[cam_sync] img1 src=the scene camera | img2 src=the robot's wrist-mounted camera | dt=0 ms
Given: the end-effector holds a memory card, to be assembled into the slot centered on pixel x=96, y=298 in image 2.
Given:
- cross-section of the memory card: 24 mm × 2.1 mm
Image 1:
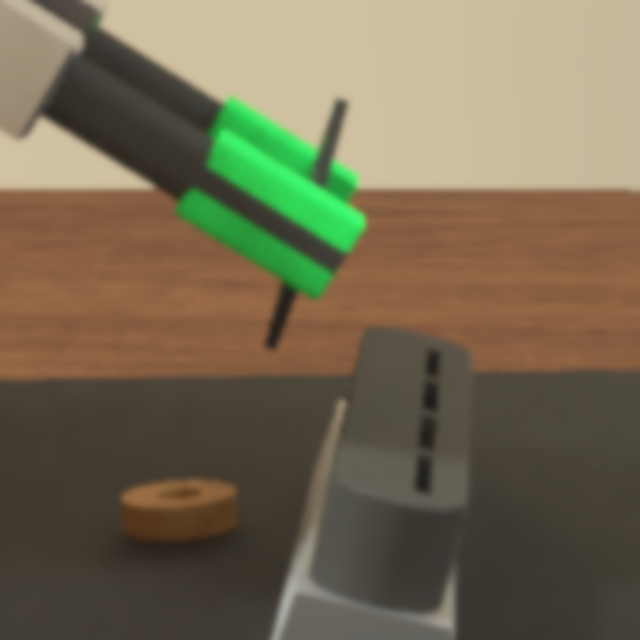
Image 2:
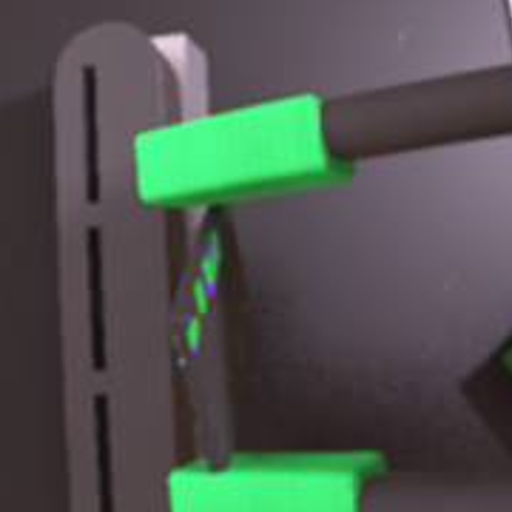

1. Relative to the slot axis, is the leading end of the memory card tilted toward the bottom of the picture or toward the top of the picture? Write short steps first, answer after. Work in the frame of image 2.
Leading end at (235, 264)
30 mm back along its center line: (202, 394)
If it were straight, that would be at (193, 253)
The difference has a component of 142.2 px toward the bottom of the picture
At about 8.88 px/mm, that's 142.2 / 8.88 = 16.0 mm
Its rear end leans asin(16.0 / 30) = 32° that way, so its leading end points toward the top of the picture
Final answer: Up
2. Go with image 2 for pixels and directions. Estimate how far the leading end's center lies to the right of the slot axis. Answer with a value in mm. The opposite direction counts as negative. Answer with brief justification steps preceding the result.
Leading end at (235, 264), slot at (96, 298)
Gap along the axis ≈ 12.1 mm
Pushed straight in, it lands at (246, 267)
Its miss has a component of 150.7 px to the right
Scale that way ≈ 5.92 px/mm
Offset = 150.7 / 5.92 = 25.5 mm
Final answer: 25.5
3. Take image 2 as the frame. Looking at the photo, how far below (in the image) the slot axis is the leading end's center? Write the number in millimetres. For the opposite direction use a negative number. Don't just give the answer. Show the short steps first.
Leading end at (235, 264), slot at (96, 298)
Gap along the axis ≈ 12.1 mm
Pushed straight in, it lands at (246, 267)
Its miss has a component of 31.2 px toward the top of the picture
Scale that way ≈ 6.08 px/mm
Offset = 31.2 / 6.08 = 5.1 mm
Final answer: -5.1
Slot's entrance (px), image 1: (427, 432)
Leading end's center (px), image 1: (279, 322)
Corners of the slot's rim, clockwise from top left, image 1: (421, 414), (437, 418), (434, 451), (418, 447)
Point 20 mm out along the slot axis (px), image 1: (460, 305)
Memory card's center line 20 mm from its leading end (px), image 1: (312, 202)
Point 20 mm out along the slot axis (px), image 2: (52, 299)
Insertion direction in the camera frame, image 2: [0.23, -0.02, 0.97]
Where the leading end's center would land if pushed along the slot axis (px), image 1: (261, 399)
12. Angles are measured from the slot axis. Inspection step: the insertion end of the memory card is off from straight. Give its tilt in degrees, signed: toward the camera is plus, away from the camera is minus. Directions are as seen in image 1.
32°
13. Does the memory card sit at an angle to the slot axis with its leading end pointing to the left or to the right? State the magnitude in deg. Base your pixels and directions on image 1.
1° left
